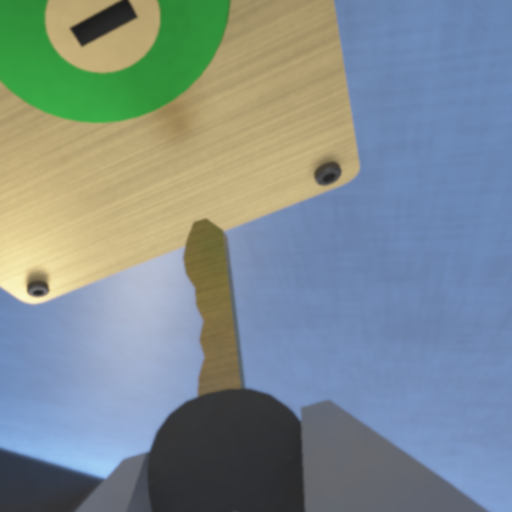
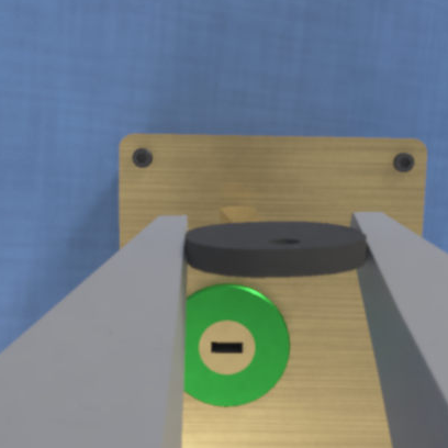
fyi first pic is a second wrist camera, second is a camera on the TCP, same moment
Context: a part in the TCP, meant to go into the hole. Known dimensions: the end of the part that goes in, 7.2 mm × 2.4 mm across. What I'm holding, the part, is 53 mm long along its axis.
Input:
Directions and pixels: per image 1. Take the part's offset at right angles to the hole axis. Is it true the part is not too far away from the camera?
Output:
No
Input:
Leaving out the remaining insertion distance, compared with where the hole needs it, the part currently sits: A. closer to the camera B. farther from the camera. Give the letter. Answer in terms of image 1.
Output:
B
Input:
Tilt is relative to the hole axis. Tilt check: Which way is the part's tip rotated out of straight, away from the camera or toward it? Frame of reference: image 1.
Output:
The tip is rotated 2° toward the camera.
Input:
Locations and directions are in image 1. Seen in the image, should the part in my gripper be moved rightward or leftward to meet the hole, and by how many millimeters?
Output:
Leftward, 7.4 mm
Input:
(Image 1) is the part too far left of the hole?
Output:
no
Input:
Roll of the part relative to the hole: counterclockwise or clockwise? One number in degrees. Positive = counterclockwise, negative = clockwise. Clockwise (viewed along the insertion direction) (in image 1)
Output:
2
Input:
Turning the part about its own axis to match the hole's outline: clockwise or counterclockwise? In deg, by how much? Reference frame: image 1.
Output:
Clockwise, 2 degrees
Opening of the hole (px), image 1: [103, 22]
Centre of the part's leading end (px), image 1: [202, 223]
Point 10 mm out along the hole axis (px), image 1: [115, 87]
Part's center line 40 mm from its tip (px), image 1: [228, 466]
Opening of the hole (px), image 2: [226, 347]
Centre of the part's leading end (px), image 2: [234, 211]
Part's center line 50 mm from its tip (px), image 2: [287, 257]
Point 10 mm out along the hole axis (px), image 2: [227, 364]
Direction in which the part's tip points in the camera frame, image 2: [-0.11, -0.11, 0.99]
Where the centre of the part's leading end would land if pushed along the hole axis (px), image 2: [234, 208]
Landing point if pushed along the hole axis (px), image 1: [194, 190]
